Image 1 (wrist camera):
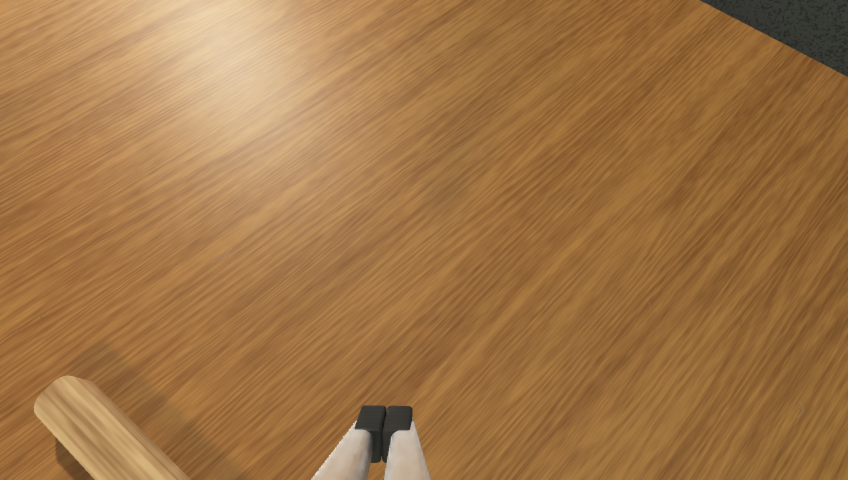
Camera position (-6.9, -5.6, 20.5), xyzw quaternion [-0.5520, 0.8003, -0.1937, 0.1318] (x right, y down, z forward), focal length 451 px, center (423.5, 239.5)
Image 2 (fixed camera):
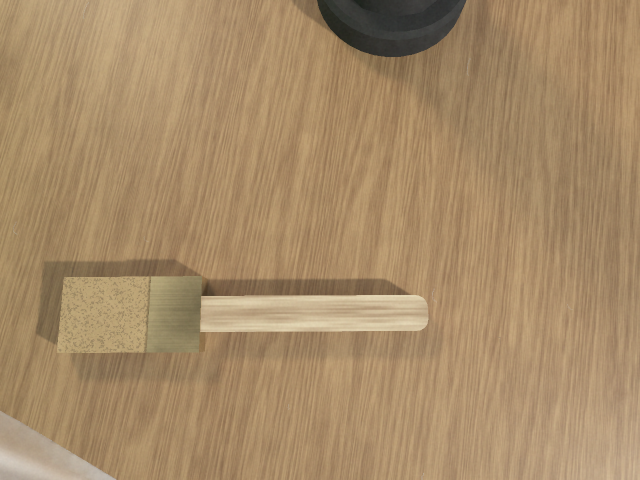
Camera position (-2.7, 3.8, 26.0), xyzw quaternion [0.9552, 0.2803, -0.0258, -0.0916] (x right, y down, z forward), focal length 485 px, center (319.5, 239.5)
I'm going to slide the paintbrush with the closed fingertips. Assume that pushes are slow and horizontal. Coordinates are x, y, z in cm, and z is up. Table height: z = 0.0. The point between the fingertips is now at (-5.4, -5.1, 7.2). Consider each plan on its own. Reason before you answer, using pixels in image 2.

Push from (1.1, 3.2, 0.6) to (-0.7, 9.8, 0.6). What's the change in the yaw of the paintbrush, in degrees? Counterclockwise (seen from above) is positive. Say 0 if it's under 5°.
Center of mass: (215, 314)
Path: (375, 384) to (409, 257)
Looking along the push, its line passes 8.8 cm right of the center of mass.
Pushing on the right turns it counterclockwise.
Answer: 20

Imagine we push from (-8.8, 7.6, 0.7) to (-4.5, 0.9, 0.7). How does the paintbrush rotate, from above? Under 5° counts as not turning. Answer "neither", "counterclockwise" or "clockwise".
Center of mass: (215, 314)
Path: (260, 210) to (257, 362)
Looking along the push, its line passes 2.2 cm left of the center of mass.
Pushing on the left turns it clockwise.
Answer: clockwise
